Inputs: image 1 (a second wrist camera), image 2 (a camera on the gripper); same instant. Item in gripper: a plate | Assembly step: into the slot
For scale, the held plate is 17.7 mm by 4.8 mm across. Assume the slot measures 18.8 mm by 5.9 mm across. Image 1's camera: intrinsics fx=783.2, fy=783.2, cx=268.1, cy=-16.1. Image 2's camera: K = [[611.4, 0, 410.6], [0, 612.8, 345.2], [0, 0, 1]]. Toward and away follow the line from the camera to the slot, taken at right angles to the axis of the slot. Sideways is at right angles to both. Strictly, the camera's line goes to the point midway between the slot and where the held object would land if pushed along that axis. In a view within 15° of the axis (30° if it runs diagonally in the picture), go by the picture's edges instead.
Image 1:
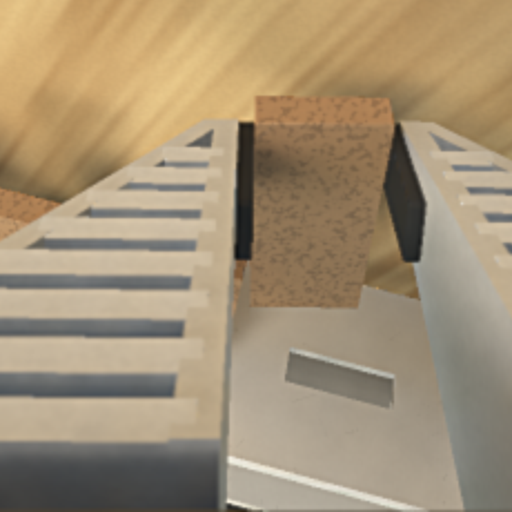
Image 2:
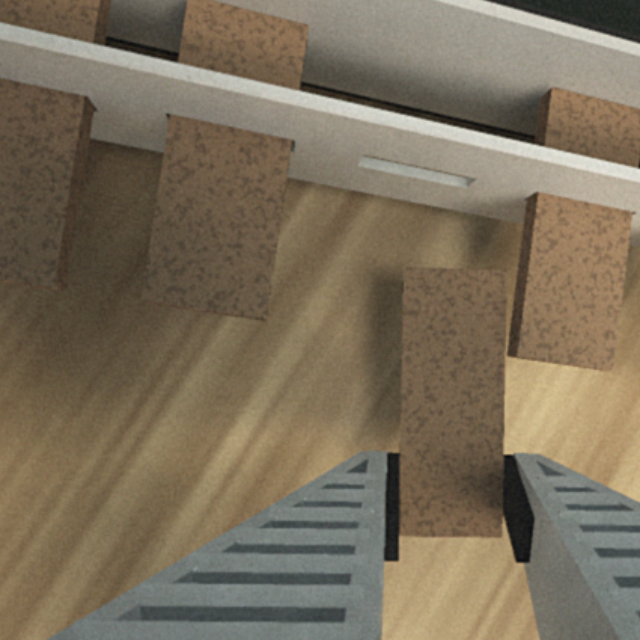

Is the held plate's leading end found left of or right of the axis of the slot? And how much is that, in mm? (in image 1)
left, 11.0 mm

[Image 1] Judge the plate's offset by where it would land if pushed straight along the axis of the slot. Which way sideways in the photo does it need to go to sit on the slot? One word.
right

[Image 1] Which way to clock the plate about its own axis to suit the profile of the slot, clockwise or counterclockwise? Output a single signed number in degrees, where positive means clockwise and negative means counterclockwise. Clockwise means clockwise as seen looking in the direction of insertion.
11

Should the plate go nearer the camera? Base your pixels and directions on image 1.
Yes

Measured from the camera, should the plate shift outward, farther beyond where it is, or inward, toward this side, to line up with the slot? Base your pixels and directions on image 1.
Inward

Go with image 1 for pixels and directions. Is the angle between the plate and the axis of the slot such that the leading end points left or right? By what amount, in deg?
right, 7°
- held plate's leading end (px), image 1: (303, 294)
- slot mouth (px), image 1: (340, 377)
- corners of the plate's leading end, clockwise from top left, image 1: (250, 280), (355, 281), (357, 308), (249, 307)
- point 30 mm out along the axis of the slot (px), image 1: (382, 292)
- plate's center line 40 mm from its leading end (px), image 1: (320, 139)
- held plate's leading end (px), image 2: (454, 270)
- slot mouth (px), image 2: (417, 172)
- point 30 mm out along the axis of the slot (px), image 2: (392, 354)
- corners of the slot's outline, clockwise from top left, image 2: (363, 154), (477, 178), (466, 188), (358, 165)
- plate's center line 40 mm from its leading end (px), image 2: (449, 499)
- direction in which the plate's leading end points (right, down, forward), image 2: [0.02, -1.00, 0.01]
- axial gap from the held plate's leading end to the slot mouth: 13.8 mm
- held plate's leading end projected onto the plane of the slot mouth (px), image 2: (464, 192)
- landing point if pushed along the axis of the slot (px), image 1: (289, 332)

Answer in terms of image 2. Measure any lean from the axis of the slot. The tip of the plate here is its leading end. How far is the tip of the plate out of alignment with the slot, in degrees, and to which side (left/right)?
7 degrees, left

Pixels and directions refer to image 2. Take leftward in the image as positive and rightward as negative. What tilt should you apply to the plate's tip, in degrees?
-7°

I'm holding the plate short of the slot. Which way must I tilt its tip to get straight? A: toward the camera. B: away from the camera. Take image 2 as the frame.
B

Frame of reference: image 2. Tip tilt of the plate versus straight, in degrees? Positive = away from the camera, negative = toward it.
-2°
